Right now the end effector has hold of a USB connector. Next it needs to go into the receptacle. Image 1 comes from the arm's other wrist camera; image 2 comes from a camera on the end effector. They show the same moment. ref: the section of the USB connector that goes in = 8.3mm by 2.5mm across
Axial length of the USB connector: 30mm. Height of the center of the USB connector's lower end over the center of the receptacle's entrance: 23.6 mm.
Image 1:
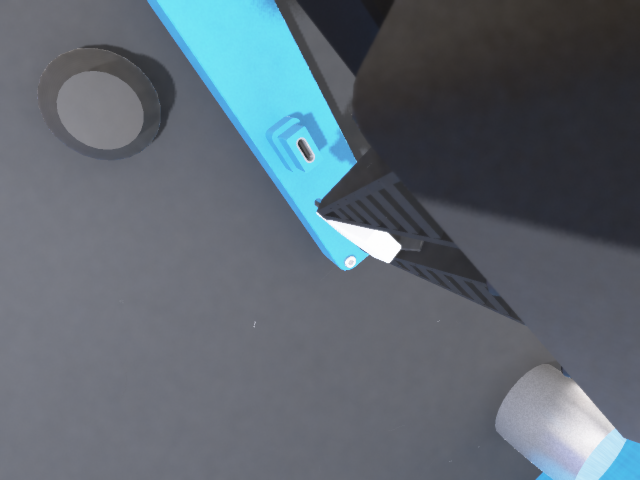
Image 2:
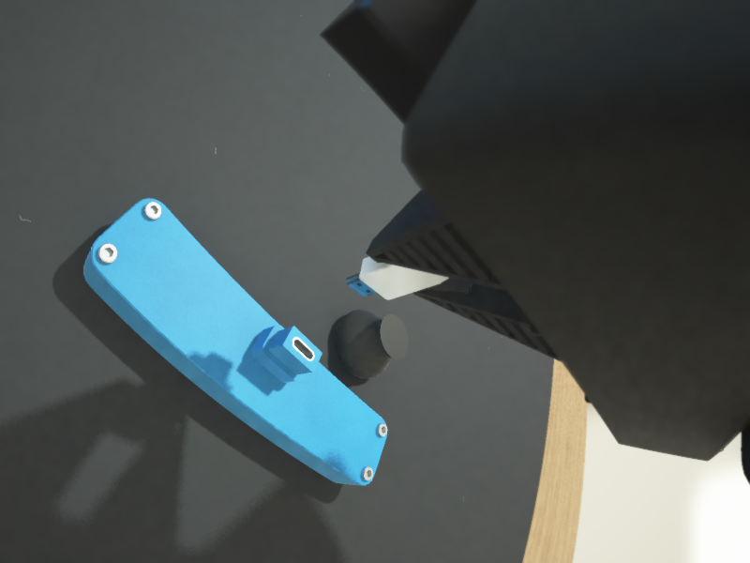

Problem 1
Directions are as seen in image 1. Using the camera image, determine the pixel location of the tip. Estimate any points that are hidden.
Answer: (324, 207)

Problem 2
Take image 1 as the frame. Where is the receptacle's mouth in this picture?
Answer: (305, 150)

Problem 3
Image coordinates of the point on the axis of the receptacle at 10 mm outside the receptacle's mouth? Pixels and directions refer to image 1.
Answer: (319, 155)

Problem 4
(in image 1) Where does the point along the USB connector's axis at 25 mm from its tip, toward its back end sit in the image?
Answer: (372, 238)

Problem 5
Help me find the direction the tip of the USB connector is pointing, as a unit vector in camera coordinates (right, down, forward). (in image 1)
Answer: [-0.46, -0.36, 0.81]

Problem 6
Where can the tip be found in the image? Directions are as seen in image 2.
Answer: (355, 287)

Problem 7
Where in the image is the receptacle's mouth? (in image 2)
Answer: (303, 349)

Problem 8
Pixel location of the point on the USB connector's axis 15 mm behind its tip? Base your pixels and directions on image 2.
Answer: (399, 271)

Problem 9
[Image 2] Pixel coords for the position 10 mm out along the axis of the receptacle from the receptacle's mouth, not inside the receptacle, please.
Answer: (325, 344)

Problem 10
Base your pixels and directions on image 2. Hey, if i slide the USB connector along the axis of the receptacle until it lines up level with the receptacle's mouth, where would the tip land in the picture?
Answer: (301, 307)

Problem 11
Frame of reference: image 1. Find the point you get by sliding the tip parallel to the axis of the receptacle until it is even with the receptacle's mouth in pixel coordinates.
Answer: (292, 187)

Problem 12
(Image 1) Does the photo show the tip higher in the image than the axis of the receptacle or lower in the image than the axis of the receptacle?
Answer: Lower

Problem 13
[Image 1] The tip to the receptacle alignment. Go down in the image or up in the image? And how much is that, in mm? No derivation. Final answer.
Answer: Up, 13 mm

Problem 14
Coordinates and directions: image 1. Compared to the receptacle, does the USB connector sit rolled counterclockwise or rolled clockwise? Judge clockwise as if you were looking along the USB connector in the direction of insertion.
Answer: Counterclockwise

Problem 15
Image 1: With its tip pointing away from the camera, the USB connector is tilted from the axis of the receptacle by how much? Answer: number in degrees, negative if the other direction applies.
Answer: 0
